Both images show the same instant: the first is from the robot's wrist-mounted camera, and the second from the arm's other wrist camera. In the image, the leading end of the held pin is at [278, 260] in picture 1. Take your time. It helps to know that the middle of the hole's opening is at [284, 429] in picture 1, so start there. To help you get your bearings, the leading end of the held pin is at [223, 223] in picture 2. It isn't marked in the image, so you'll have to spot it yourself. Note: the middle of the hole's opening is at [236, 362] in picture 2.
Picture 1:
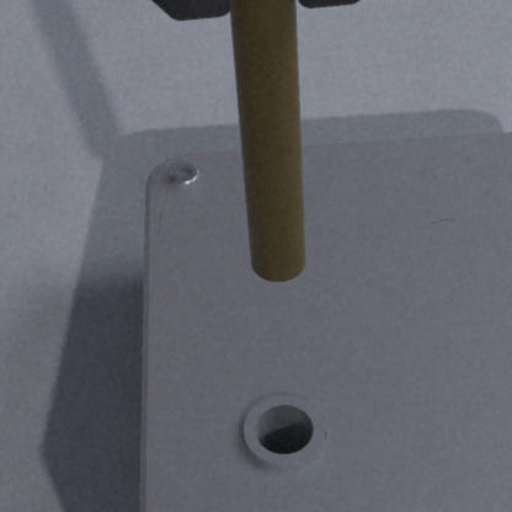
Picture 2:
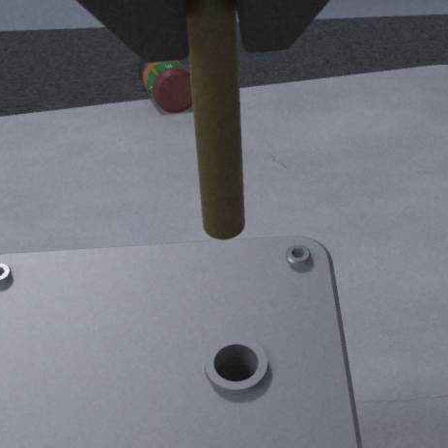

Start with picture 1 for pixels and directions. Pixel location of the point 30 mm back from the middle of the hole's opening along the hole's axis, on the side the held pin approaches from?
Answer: [273, 258]
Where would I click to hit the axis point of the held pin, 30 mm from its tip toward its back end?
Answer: [264, 25]
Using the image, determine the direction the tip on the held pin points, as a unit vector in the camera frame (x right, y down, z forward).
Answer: [0.08, 0.70, 0.71]
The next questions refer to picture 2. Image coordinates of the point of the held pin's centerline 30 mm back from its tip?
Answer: [212, 38]
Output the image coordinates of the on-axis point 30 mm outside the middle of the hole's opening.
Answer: [228, 227]
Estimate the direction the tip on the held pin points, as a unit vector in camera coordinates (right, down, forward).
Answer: [0.08, 0.70, 0.71]
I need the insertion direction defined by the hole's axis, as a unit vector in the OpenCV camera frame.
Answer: [0.08, 0.70, 0.71]
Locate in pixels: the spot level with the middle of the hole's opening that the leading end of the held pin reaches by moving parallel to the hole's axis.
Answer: [232, 359]
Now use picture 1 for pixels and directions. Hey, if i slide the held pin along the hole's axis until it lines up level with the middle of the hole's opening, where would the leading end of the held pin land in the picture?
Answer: [288, 433]
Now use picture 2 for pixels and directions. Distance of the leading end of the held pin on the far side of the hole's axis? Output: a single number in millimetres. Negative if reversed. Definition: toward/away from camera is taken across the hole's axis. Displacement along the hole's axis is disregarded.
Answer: 1
